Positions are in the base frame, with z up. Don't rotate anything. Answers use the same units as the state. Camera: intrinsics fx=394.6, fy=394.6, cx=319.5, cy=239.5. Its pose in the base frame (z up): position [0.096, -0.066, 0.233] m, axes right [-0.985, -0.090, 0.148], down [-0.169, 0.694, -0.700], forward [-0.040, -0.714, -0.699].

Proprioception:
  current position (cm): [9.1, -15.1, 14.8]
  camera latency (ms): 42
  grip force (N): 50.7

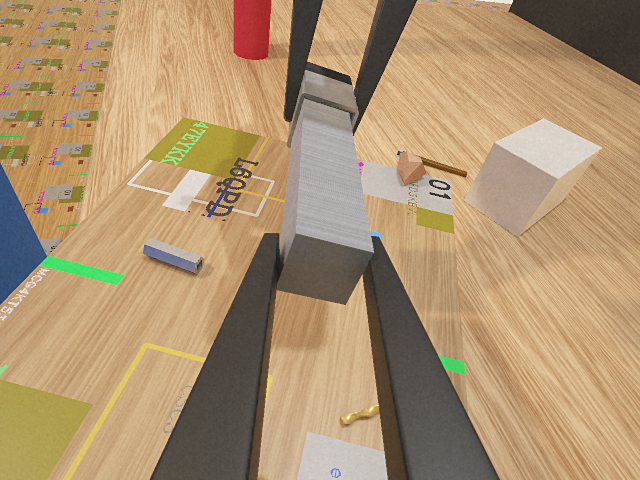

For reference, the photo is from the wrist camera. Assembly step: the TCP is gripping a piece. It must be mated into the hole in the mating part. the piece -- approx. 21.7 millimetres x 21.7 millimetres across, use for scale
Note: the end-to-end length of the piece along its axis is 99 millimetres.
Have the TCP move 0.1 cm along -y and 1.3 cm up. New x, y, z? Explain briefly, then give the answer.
Now at [9.1, -15.1, 14.8]
Move by [0.0, -0.1, 1.3]
x: 9.1 + 0.0 = 9.1
y: -15.1 - 0.1 = -15.2
z: 14.8 + 1.3 = 16.1
Answer: [9.1, -15.2, 16.1]
